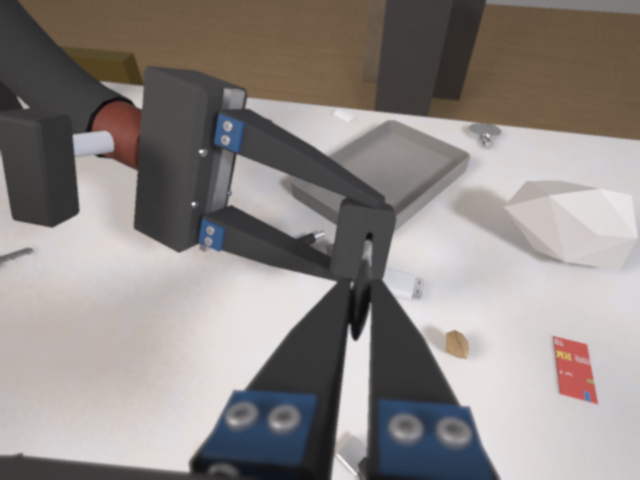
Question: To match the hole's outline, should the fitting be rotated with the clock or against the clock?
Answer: with
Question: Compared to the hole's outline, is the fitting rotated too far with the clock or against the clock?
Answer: against
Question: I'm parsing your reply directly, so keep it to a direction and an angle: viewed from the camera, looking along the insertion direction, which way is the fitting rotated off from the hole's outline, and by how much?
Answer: counterclockwise 10°
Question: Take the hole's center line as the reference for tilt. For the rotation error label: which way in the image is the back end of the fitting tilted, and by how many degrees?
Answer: Left, 6°
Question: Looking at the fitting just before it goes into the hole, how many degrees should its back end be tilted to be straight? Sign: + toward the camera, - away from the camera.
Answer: +3°
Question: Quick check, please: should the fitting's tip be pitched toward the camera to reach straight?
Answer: No
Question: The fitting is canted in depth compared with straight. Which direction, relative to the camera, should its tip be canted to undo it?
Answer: Away from the camera
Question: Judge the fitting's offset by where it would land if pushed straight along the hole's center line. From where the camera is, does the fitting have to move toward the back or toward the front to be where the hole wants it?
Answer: back
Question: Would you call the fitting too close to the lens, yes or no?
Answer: Yes
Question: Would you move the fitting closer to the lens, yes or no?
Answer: No
